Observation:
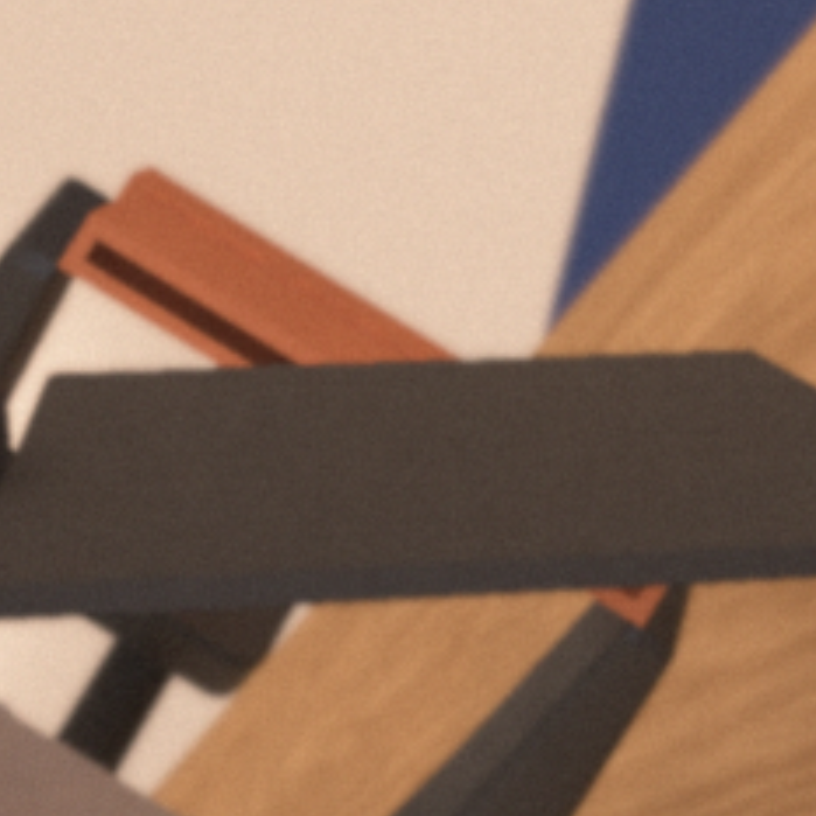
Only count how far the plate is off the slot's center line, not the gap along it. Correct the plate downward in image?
Yes

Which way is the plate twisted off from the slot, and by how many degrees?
Counterclockwise, 32°

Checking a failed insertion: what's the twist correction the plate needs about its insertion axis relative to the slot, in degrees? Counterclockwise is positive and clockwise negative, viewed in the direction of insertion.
-32°

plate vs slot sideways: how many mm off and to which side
5 mm, right

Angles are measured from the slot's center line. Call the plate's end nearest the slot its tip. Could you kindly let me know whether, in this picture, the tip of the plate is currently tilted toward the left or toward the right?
The tip is tilted toward the left.

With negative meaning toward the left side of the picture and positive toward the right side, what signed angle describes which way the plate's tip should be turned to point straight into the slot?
+7°
